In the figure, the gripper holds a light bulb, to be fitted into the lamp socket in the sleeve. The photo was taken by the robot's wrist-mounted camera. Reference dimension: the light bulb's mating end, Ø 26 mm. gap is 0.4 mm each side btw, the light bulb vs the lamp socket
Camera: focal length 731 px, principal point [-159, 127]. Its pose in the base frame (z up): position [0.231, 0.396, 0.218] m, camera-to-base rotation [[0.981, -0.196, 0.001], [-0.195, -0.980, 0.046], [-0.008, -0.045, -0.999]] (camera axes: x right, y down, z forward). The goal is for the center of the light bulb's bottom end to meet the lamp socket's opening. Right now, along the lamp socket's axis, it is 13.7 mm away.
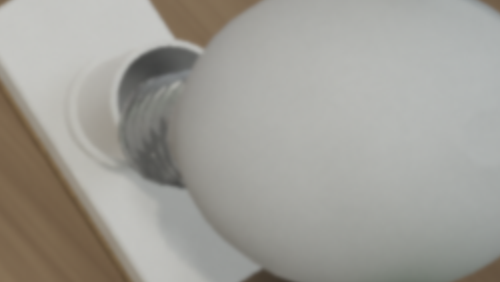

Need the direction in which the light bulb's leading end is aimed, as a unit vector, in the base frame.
[-0.02, 0.06, -1.00]
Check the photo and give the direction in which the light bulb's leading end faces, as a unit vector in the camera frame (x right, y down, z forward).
[-0.03, -0.01, 1.00]
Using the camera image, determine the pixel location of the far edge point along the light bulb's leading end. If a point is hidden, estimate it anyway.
[221, 122]
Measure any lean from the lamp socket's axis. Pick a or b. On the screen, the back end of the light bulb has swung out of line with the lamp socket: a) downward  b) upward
a
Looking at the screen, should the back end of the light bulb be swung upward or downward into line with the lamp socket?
upward
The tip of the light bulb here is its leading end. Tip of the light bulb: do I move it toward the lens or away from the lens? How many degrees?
Away from the lens, 2°
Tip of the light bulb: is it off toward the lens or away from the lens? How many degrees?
Toward the lens, 2°
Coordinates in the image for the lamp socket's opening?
[171, 99]
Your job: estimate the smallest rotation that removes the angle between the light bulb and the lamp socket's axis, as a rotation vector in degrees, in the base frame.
[-3, -1, 0]
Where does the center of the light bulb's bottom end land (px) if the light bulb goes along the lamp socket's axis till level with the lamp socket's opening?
[146, 132]
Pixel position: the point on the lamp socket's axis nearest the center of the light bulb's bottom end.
[198, 94]
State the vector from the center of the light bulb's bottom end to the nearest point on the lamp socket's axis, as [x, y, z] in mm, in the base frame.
[7.8, 6.5, 0.0]
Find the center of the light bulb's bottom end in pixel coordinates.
[171, 129]
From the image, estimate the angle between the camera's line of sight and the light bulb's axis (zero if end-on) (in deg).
26
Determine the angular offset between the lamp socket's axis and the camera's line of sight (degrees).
24
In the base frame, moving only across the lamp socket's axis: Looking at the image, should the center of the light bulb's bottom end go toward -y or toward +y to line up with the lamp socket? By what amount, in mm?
6.5 mm +y
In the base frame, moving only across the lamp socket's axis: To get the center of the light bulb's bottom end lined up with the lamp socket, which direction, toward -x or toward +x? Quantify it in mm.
7.8 mm +x
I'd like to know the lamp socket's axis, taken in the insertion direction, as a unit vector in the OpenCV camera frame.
[0.01, 0.04, 1.00]
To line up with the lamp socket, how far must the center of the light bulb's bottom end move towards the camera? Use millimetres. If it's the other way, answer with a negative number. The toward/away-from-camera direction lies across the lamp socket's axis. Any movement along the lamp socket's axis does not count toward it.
-7.4
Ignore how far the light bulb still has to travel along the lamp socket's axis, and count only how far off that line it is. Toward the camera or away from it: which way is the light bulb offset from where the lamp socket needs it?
Toward
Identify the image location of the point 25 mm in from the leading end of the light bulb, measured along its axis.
[233, 131]
